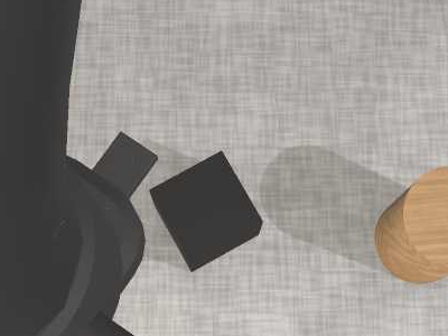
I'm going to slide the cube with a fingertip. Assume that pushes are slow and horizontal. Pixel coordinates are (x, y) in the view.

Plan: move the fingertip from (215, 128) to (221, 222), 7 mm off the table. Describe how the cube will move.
It slides, and turns clockwise by about 45° (seen from above).
